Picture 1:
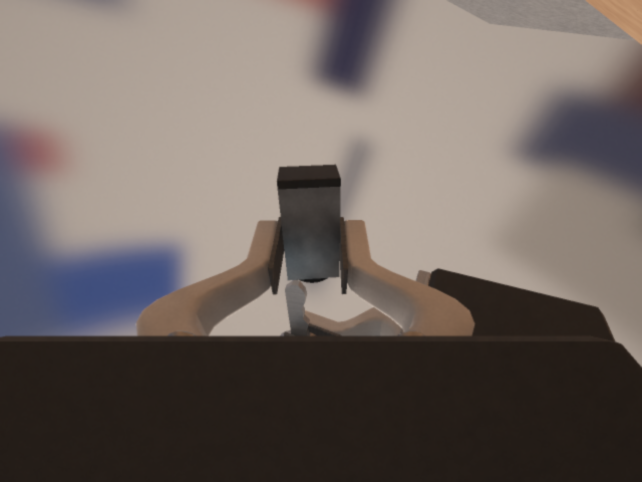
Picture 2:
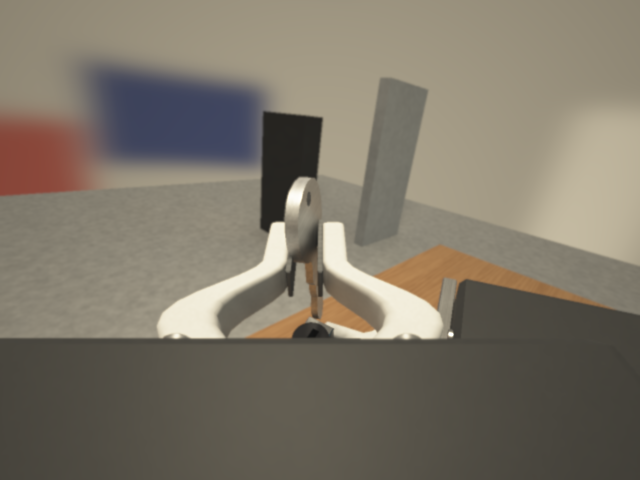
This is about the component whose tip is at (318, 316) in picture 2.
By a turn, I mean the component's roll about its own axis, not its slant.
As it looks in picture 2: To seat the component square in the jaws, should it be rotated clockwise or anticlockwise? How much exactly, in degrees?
anticlockwise, 13.4°
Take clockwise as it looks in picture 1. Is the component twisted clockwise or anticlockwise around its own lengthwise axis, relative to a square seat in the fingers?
anticlockwise
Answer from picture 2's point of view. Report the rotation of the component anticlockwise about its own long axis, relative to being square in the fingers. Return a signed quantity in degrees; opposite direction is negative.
-13.4
